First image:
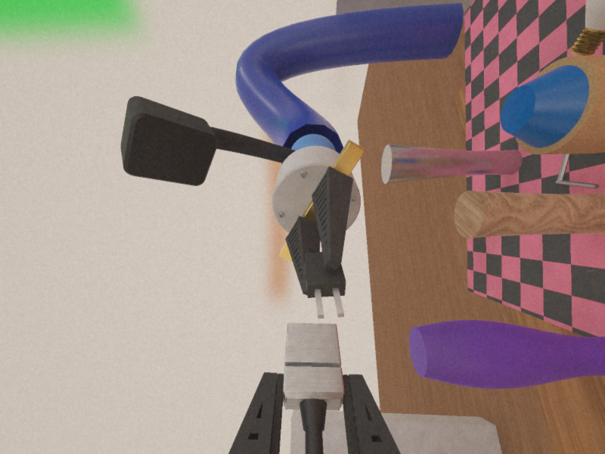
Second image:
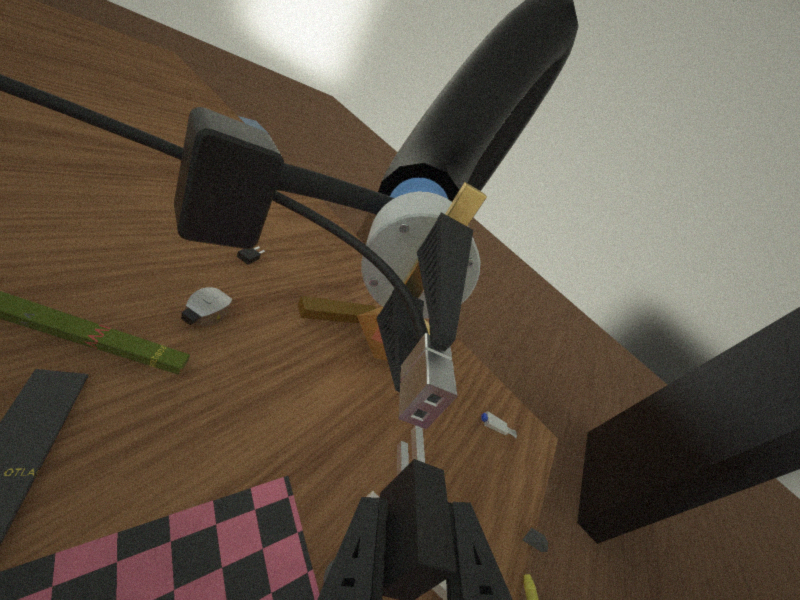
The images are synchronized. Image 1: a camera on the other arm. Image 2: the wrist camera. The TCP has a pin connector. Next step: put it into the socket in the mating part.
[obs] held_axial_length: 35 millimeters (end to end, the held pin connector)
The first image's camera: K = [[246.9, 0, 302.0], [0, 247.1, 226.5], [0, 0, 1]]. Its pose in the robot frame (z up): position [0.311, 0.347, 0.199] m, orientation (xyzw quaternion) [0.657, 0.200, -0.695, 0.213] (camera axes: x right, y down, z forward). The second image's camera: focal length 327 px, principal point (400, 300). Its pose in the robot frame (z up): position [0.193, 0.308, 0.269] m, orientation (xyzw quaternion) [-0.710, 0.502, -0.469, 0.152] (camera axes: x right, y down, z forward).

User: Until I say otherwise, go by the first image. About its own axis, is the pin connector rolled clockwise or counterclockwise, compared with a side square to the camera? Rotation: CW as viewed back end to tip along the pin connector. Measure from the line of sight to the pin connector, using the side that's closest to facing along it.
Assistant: Counterclockwise
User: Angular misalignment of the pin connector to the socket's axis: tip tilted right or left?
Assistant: Right
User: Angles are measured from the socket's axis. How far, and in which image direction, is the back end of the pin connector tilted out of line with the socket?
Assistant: 4° to the left
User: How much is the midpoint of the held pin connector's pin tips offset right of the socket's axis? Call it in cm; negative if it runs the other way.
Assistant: 0.8
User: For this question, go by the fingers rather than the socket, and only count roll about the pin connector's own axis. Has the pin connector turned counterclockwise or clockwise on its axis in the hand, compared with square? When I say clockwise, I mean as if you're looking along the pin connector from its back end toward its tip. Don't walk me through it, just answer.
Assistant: Clockwise
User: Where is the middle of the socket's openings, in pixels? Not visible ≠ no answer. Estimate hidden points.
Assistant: (311, 331)
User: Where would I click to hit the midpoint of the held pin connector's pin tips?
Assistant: (331, 316)
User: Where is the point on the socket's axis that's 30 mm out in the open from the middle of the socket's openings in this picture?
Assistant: (310, 274)
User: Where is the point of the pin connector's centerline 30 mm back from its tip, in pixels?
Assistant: (321, 264)
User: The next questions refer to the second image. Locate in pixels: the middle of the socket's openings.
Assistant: (427, 407)
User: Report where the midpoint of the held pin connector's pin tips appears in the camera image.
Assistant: (409, 436)
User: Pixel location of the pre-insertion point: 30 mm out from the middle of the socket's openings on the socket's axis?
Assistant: (431, 517)
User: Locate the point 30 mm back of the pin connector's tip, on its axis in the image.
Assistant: (413, 556)
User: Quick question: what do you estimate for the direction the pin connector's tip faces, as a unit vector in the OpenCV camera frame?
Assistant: [0.00, -0.50, 0.87]
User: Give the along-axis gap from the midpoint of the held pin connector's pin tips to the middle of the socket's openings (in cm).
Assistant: 0.6 cm
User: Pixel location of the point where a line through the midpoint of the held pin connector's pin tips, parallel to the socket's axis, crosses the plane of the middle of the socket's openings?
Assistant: (409, 420)
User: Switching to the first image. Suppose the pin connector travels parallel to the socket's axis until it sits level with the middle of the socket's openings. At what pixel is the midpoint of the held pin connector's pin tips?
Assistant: (332, 329)
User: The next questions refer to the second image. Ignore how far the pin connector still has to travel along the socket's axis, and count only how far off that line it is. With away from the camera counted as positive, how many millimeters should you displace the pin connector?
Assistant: -6 mm
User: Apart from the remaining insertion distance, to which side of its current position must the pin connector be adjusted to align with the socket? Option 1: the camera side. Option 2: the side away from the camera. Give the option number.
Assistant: 1
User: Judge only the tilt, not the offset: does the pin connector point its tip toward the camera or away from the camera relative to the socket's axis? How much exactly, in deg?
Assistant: Away, 3 degrees
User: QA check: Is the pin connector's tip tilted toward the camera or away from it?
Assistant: The tip is tilted 3° away from the camera.
